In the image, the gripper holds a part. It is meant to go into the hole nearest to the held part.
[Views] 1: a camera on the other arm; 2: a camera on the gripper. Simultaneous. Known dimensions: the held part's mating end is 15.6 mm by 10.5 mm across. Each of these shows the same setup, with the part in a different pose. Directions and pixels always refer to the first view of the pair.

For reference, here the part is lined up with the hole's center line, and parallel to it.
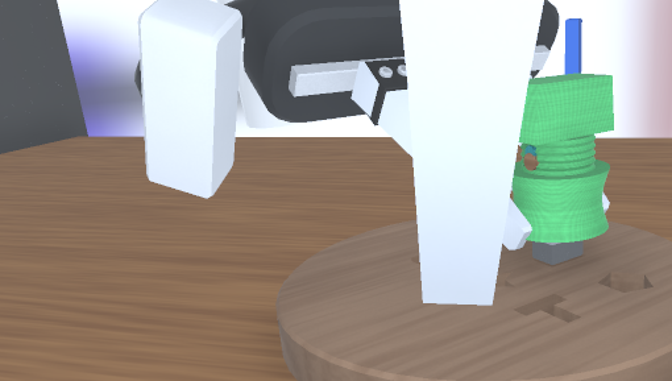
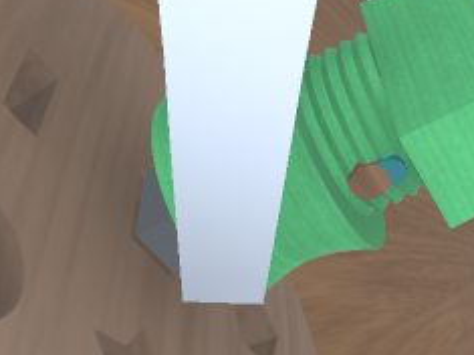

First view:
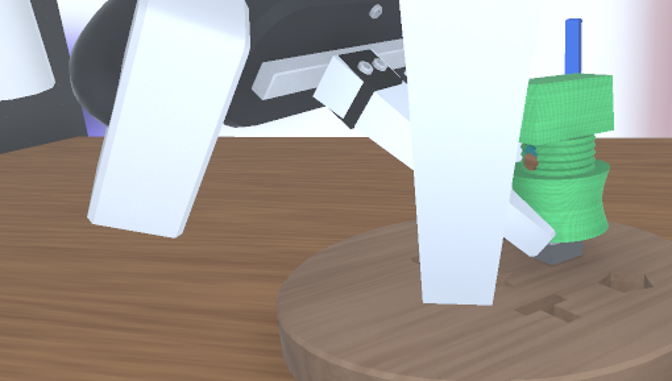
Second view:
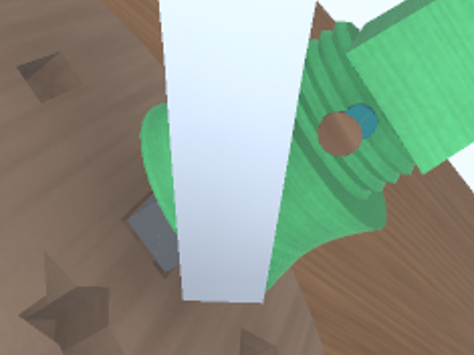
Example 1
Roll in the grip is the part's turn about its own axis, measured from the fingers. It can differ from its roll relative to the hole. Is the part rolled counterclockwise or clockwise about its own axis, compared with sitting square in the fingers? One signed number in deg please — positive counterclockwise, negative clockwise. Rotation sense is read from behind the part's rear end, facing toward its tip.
-24.9
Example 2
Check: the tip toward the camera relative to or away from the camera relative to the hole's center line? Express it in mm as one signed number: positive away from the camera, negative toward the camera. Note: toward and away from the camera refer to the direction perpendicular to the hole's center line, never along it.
0.1
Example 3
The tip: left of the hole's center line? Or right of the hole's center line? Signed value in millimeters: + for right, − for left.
0.0
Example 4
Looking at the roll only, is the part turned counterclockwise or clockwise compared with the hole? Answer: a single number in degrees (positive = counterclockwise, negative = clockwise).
0.0
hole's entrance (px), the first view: x=557, y=257
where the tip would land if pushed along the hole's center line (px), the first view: x=557, y=256
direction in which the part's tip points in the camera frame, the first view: [0.04, 0.95, 0.32]

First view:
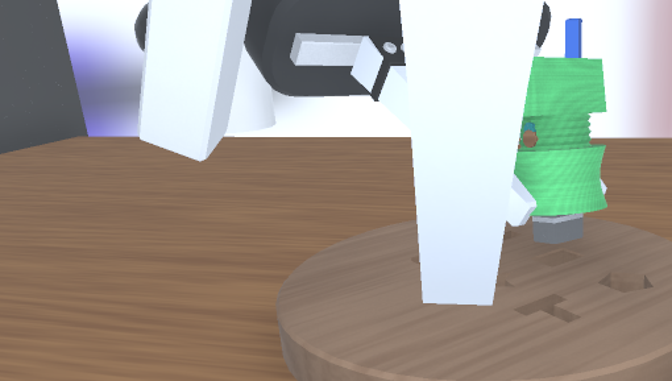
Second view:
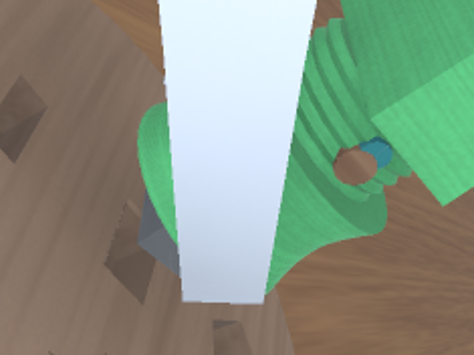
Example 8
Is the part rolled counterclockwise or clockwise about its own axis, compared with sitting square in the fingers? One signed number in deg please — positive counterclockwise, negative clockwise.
-0.3
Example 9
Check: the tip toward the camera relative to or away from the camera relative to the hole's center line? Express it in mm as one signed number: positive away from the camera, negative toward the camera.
2.1
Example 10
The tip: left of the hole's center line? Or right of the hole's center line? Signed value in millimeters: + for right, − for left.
0.3
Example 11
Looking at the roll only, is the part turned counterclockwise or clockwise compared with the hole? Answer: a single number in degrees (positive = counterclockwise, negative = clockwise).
4.5
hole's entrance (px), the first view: x=557, y=257
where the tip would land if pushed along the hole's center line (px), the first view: x=558, y=255
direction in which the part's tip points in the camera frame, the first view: [0.06, 0.98, 0.17]
